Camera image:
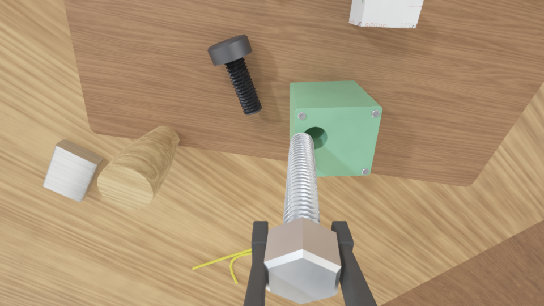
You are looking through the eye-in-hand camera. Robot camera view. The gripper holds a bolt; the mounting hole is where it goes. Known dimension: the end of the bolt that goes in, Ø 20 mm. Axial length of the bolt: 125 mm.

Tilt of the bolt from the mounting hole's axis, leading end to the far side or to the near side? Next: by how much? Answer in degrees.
far side, 2°
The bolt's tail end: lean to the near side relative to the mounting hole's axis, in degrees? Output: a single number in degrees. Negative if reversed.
+2
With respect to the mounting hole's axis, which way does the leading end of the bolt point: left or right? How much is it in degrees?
right, 5°
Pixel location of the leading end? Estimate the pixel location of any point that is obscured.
(301, 142)
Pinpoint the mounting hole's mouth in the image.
(314, 138)
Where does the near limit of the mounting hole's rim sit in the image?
(312, 127)
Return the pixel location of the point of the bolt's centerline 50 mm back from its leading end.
(301, 177)
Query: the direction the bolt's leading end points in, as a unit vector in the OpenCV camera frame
[0.09, -0.49, 0.86]
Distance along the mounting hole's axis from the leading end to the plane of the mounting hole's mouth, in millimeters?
1 mm
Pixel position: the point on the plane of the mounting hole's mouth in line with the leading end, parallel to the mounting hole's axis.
(301, 142)
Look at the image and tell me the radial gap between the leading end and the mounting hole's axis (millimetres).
11 mm
